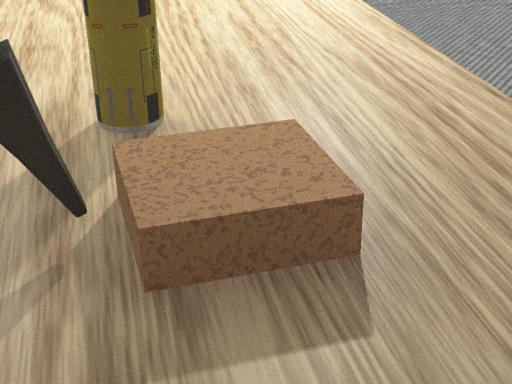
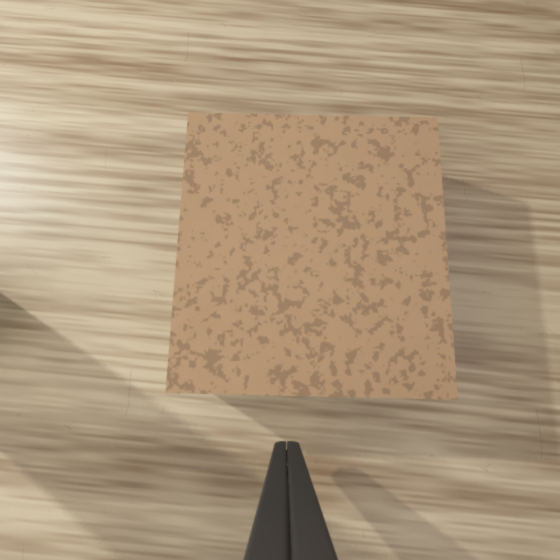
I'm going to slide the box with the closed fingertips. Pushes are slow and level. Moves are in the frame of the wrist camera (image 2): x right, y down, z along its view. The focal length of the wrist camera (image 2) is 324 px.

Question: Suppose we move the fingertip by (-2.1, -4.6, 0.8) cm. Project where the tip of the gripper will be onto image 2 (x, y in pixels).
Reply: (240, 335)

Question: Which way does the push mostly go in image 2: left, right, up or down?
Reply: up

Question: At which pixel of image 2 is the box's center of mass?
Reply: (308, 256)

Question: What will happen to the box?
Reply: It slides, and turns clockwise by about 15° (seen from above).

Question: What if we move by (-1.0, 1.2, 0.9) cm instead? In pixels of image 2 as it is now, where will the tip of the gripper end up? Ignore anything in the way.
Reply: (264, 462)

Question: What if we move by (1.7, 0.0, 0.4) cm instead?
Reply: (323, 441)
